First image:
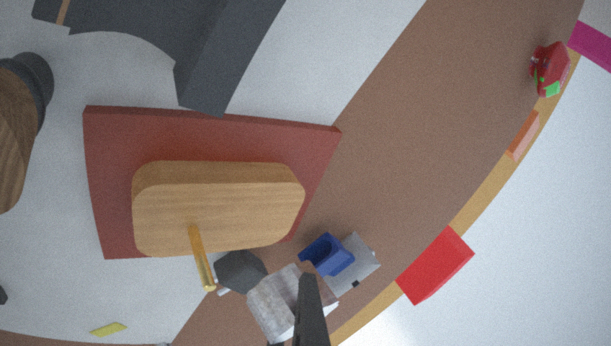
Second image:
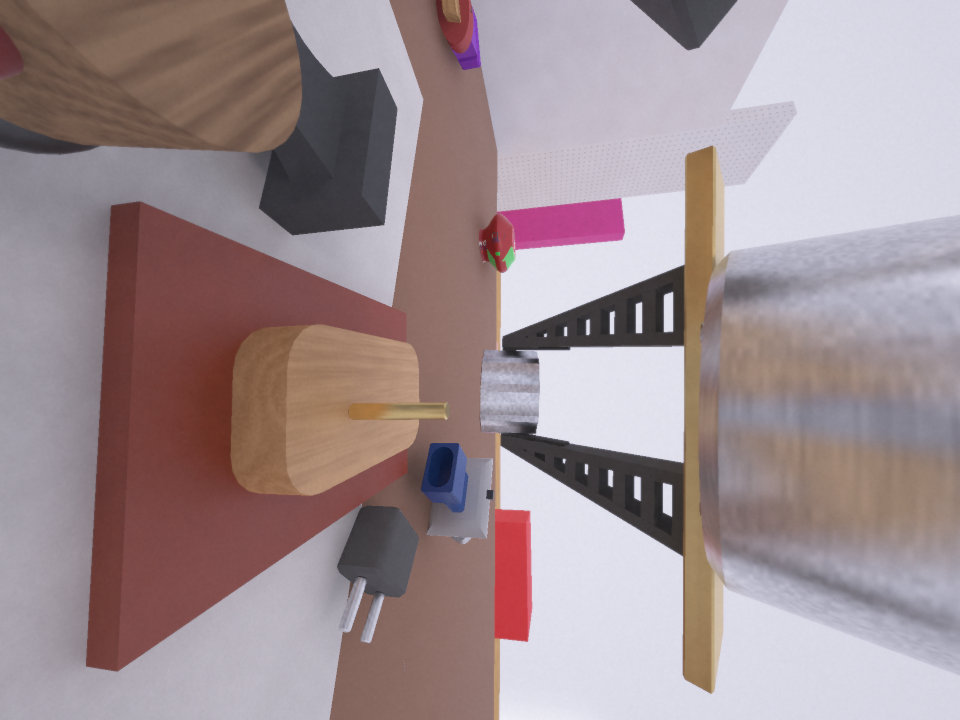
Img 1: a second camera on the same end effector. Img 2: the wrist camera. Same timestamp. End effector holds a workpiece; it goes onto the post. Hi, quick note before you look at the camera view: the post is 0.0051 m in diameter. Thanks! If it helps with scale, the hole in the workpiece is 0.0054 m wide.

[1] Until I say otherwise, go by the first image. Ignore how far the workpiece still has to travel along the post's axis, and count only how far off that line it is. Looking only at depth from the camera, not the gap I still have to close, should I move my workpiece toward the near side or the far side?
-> Toward the near side.
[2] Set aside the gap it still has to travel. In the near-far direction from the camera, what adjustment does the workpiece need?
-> Move it nearer the camera.
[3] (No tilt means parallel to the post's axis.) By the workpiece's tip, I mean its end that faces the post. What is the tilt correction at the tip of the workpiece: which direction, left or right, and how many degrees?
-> Right, 6°
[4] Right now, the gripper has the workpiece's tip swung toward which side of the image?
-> Left
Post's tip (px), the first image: [210, 288]
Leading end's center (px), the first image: [279, 282]
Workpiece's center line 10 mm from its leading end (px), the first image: [292, 304]
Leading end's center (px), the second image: [482, 390]
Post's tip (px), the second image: [447, 410]
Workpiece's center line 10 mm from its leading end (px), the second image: [510, 391]
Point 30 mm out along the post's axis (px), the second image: [551, 410]
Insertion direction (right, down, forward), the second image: [-0.98, 0.04, 0.17]
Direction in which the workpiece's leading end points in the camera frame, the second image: [-1.00, -0.03, 0.04]
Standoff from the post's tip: 5.4 mm
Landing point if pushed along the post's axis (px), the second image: [468, 390]
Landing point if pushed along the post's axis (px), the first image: [273, 271]
